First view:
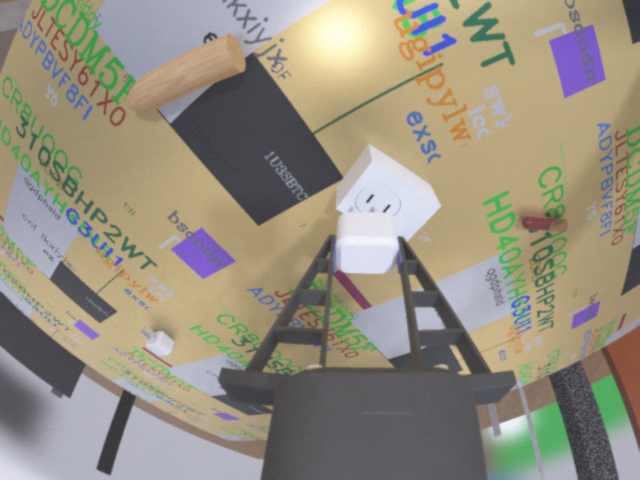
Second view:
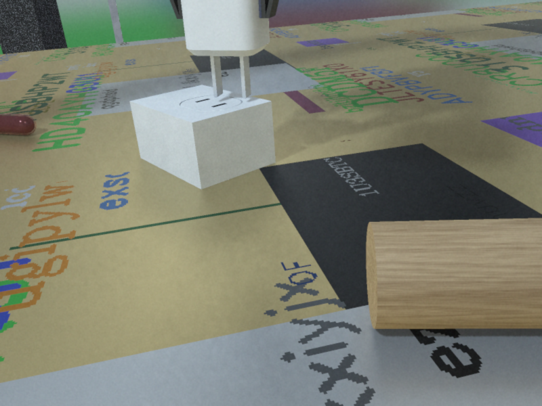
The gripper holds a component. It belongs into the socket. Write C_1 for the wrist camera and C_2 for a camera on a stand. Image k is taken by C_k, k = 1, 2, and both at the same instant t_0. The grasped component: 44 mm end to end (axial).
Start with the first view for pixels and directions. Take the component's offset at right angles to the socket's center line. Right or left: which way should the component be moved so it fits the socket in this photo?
right

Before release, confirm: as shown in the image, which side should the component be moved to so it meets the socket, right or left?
Right

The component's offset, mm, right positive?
-9.2 mm

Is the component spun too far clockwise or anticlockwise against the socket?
anticlockwise

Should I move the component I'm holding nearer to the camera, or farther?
I should move it nearer.

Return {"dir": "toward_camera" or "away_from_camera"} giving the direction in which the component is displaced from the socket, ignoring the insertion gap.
{"dir": "away_from_camera"}
